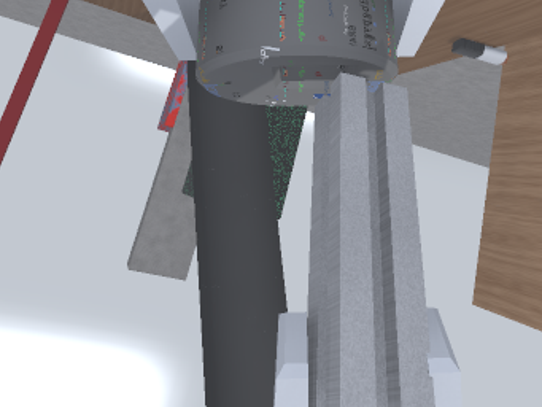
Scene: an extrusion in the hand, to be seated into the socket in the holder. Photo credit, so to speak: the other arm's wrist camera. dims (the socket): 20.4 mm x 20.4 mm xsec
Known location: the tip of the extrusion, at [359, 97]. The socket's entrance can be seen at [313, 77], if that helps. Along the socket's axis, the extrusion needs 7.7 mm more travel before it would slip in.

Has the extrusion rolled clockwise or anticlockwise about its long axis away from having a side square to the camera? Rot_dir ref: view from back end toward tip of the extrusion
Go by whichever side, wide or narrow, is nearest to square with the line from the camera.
Clockwise

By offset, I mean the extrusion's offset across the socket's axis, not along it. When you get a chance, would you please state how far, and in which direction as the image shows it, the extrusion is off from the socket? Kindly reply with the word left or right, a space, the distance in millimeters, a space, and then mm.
right 13.1 mm

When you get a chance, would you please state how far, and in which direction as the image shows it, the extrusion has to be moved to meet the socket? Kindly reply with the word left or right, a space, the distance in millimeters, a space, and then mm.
left 13.1 mm

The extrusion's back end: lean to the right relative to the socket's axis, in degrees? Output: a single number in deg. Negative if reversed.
-2

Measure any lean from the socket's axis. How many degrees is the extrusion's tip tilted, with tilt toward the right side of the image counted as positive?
2°

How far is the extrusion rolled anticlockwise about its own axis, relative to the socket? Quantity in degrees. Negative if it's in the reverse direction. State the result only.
-19

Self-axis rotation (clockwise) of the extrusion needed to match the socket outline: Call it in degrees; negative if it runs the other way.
-19

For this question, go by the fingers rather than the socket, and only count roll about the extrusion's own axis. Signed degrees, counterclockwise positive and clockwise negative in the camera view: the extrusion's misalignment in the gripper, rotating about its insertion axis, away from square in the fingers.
-19°

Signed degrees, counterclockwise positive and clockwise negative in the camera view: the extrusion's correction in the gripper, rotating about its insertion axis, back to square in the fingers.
19°

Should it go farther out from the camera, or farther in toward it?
Farther out from the camera, 4.4 mm.

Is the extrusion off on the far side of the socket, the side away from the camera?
No

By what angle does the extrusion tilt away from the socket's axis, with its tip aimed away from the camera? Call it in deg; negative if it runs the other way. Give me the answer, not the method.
+17

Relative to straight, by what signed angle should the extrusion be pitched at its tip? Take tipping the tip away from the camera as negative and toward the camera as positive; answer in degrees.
+17°
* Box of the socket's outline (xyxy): [278, 67, 350, 87]
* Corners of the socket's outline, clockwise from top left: [278, 68], [350, 67], [344, 85], [281, 87]
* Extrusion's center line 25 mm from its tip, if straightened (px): [364, 187]
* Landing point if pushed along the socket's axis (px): [357, 71]
